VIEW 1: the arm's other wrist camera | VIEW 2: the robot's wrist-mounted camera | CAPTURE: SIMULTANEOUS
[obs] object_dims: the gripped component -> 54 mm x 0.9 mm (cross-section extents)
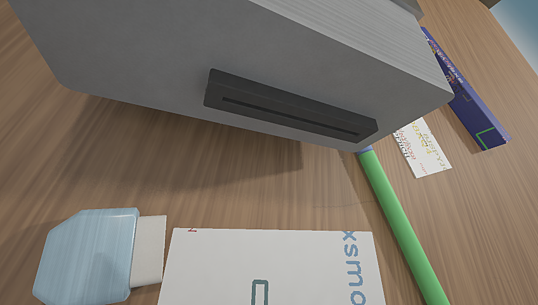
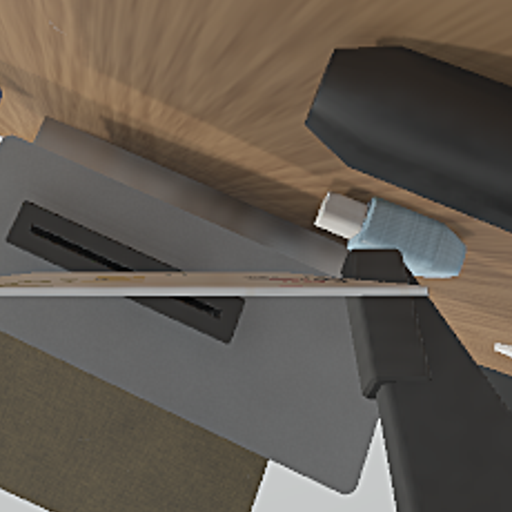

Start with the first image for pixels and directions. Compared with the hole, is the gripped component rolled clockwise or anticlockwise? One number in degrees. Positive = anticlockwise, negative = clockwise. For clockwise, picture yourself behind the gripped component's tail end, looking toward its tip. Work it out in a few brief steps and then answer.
Across its tip, its midline runs from (179, 228) to (366, 231)
Matched to the hole, that would run from (171, 222) to (346, 235)
So it's rolled about 23° anticlockwise
Answer: +23

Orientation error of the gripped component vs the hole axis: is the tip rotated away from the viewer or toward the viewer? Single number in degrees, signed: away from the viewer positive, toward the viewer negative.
+1

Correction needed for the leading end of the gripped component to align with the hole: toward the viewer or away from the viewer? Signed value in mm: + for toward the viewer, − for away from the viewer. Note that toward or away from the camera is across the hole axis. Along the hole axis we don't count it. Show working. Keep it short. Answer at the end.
Tip at (272, 229), hole at (299, 119)
Gap along the axis ≈ 36.9 mm
Pushed straight in, it lands at (271, 118)
Its miss has a component of 2.9 px toward the viewer
Scale that way ≈ 1.64 px/mm
Offset = 2.9 / 1.64 = 1.8 mm
Answer: -1.8

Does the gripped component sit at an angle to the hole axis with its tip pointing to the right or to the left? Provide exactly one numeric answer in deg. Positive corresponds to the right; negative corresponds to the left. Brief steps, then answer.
Tip at (272, 229)
10 mm back along its center line: (271, 271)
If it were straight, that would be at (272, 271)
The difference has a component of 0.8 px to the left
At about 3.94 px/mm, that's 0.8 / 3.94 = 0.2 mm
Its tail end leans asin(0.2 / 10) = 1° that way, so its tip points to the right
Answer: +1
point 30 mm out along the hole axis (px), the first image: (306, 204)
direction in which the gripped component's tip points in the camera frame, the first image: [0.02, -0.89, 0.45]
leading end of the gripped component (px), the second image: (160, 274)
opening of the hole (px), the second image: (123, 270)
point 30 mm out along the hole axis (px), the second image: (116, 270)
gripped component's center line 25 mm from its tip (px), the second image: (162, 277)
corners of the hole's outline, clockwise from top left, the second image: (34, 225), (219, 310), (216, 316), (31, 231)
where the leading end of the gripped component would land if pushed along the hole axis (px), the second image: (161, 273)
